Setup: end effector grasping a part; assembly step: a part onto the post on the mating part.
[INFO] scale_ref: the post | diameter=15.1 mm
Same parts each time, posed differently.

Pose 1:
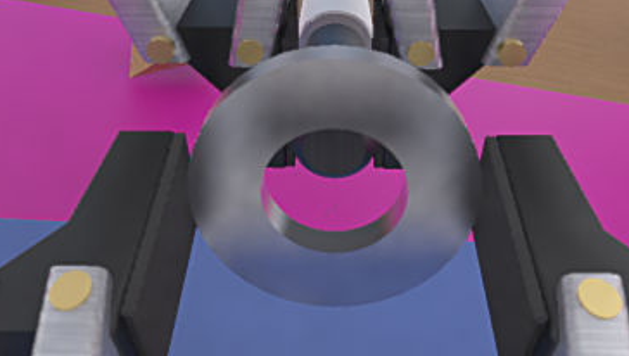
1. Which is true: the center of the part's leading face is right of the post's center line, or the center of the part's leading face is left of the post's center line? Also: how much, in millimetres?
0.0 mm

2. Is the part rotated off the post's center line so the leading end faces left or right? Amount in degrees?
0°

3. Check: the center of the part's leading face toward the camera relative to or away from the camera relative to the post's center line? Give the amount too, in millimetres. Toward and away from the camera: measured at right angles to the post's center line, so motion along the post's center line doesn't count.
0.0 mm

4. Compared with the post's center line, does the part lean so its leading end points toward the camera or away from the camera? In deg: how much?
0°

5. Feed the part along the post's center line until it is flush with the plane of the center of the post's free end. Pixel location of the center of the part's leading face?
(334, 148)

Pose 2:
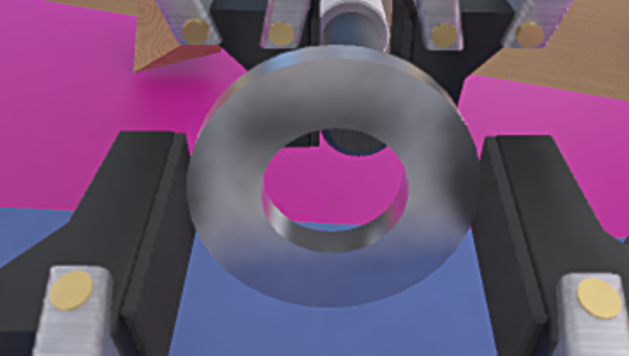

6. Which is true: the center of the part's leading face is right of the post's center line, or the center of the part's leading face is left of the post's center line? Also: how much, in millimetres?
left, 5.1 mm

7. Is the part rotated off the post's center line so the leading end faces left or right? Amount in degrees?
left, 2°

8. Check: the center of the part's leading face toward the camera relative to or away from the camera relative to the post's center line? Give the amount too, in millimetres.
away, 0.9 mm

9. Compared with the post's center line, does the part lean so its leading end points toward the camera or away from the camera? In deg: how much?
0°

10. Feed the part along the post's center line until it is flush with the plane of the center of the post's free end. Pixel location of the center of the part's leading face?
(332, 133)

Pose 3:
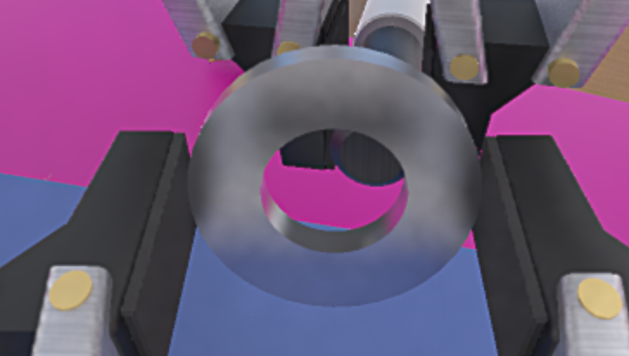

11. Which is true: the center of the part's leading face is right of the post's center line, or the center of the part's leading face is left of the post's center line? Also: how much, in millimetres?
left, 5.3 mm

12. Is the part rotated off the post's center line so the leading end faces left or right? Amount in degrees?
left, 9°

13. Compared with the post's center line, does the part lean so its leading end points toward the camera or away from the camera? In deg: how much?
away, 3°

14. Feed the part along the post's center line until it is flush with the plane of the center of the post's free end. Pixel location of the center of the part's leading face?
(340, 151)

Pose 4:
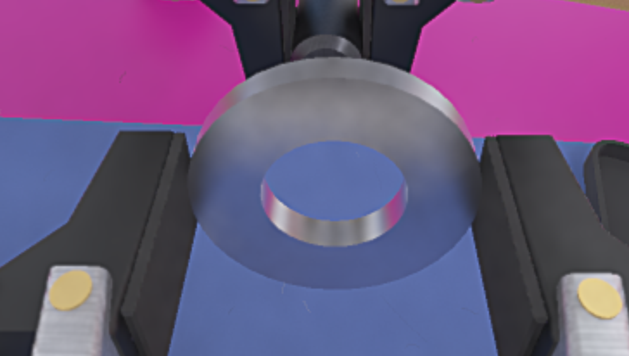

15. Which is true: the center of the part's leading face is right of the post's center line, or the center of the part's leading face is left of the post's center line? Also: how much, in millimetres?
right, 1.9 mm

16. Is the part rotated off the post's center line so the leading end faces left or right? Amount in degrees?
0°

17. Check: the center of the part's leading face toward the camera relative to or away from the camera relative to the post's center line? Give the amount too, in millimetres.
away, 0.2 mm

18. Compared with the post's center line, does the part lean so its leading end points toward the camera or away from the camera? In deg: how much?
0°

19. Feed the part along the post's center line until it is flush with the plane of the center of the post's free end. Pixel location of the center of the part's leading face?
(335, 72)

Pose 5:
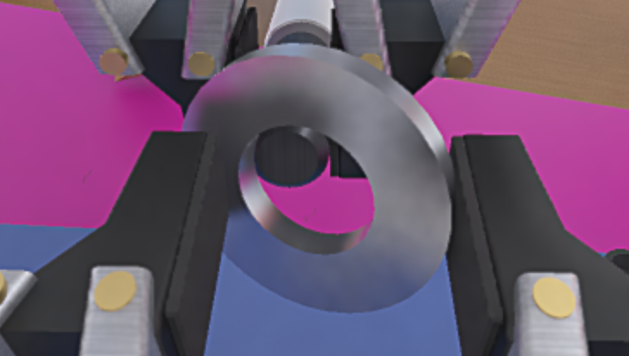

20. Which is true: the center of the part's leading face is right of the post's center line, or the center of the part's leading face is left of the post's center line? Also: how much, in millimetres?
right, 5.2 mm

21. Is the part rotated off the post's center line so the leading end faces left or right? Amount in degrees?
right, 20°

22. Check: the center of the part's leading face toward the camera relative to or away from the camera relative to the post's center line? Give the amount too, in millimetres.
toward, 3.0 mm

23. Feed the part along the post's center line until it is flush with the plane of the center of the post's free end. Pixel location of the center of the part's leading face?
(318, 147)
